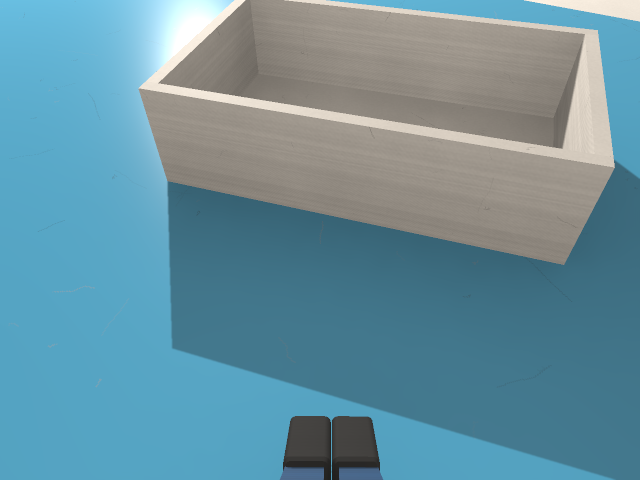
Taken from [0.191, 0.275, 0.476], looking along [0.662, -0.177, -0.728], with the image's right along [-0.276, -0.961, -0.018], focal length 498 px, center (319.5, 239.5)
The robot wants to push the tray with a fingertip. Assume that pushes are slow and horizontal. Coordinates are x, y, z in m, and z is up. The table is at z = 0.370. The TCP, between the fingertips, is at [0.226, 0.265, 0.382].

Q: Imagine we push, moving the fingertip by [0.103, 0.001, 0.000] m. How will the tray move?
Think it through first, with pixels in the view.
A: The push goes from [331, 442] to [234, 137].
In the view, it goes mostly up.
The center of mass is at [378, 119].
The push's line passes left of the center of mass.
Pushing up, left of the center of mass, turns it clockwise.
Answer: It slides, and turns clockwise by about 15° (seen from above).
